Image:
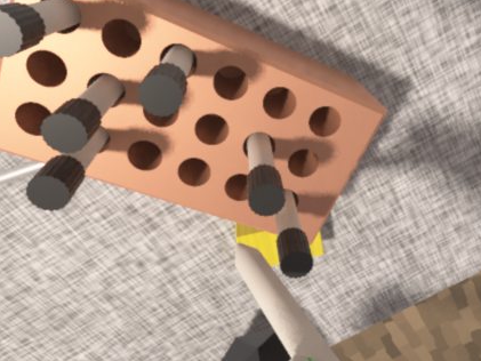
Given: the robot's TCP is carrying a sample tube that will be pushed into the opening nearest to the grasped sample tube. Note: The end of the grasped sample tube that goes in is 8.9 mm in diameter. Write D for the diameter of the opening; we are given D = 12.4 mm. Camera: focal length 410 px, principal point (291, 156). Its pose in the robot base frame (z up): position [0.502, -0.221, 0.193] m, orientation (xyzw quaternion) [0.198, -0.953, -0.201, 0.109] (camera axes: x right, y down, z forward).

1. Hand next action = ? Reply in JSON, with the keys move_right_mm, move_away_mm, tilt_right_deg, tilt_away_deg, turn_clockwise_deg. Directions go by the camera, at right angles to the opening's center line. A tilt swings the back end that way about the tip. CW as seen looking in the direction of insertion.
{"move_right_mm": 1.2, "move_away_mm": -4.5, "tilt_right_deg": -21, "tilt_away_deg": 0, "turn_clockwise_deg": 0}
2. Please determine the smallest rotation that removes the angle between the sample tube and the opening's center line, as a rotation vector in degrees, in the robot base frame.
[-8, 19, 0]
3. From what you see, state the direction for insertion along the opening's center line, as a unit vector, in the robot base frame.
[0.00, 0.00, -1.00]
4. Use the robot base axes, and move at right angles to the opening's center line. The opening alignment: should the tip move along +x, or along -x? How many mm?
0.7 mm +x
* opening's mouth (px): (240, 187)
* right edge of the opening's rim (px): (256, 187)
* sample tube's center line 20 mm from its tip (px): (264, 283)
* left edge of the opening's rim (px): (224, 188)
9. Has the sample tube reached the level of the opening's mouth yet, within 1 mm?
no
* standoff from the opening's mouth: 30.7 mm
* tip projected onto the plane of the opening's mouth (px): (237, 197)
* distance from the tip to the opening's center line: 4.7 mm
